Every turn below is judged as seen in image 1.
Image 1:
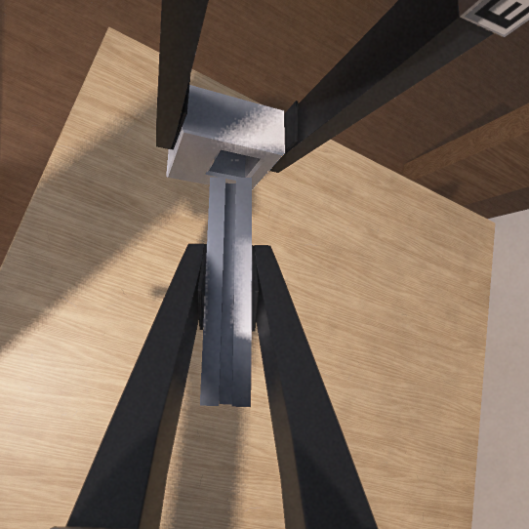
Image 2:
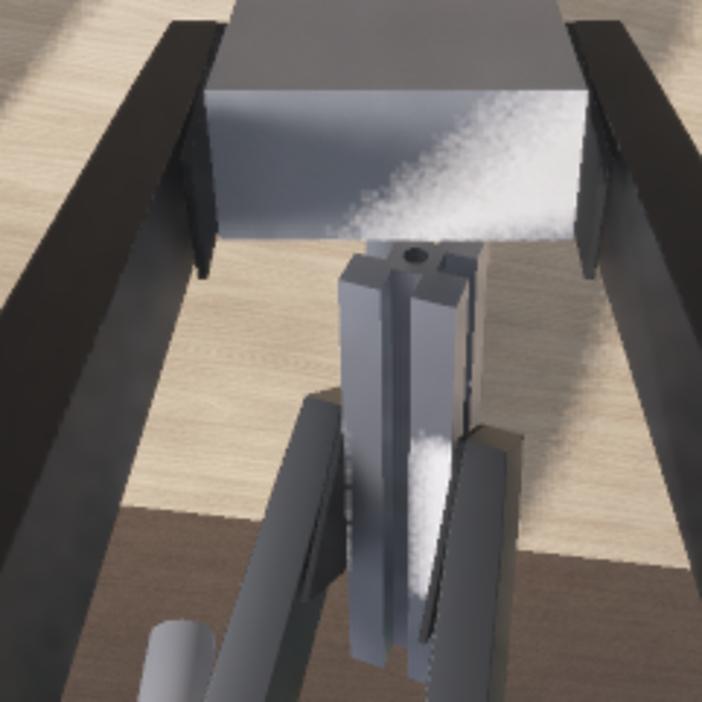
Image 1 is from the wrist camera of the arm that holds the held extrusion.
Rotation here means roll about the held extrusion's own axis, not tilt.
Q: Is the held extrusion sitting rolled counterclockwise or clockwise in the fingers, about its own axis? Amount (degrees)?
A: 0.1° counterclockwise
